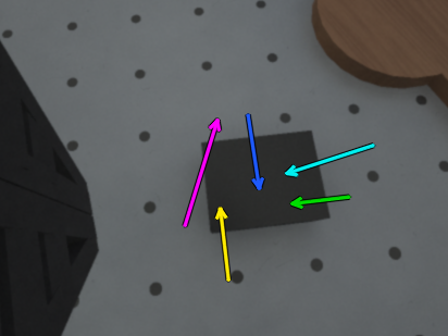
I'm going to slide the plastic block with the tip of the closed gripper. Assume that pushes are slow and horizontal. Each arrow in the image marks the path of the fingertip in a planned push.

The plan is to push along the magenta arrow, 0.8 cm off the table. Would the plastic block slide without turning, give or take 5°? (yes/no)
no

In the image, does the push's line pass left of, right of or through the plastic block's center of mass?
Left of it

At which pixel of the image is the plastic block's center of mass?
[260, 183]

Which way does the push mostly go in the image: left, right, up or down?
up

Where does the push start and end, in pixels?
From [185, 225] to [217, 120]
